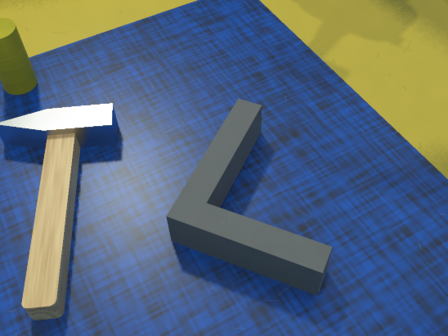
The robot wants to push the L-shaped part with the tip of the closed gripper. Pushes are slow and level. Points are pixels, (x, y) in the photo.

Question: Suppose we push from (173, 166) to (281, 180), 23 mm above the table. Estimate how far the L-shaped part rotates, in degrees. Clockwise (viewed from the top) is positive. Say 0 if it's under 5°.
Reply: 42

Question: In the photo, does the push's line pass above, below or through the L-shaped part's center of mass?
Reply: Above it

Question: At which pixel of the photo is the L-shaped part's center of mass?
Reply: (235, 200)

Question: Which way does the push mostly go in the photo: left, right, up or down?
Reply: right
